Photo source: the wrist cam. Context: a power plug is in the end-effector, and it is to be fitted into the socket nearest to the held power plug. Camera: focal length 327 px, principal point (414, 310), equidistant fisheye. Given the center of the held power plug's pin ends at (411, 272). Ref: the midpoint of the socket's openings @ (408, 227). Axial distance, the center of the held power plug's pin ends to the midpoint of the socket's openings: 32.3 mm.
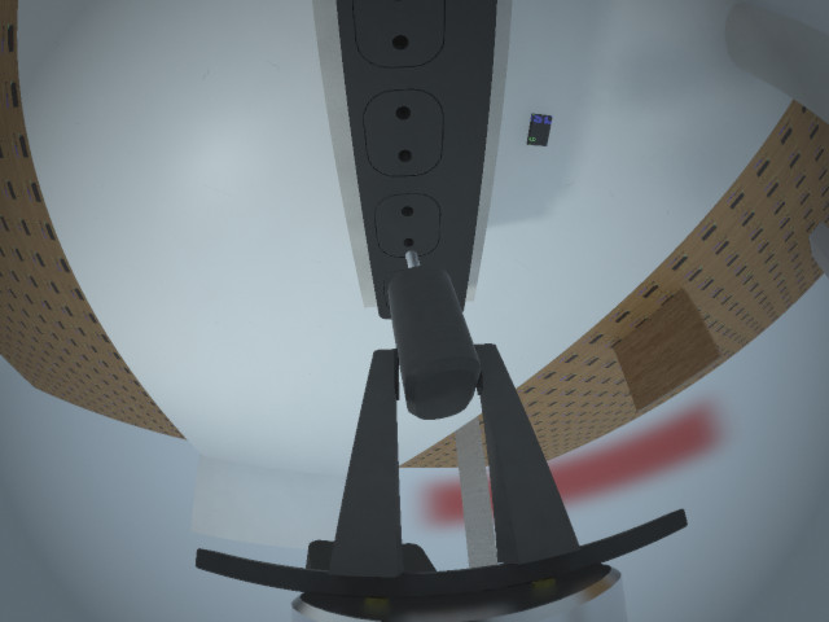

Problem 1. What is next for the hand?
Tilt the power plug's tail end 7° to the left and 3° away from the viewer, pivoting on its tip. Move the power plug 2 mm away from the viewer. Then slide it straight in.
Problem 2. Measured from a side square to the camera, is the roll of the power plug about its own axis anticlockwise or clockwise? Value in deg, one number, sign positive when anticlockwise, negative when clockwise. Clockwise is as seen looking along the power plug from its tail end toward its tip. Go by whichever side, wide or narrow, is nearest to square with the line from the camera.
-9
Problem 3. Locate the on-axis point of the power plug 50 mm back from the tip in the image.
(439, 380)
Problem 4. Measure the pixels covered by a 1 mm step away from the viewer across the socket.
1.6
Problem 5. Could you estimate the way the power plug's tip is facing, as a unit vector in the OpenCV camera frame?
[-0.18, -0.74, 0.65]
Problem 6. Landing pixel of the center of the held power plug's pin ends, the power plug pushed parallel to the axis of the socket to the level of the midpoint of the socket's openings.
(407, 224)
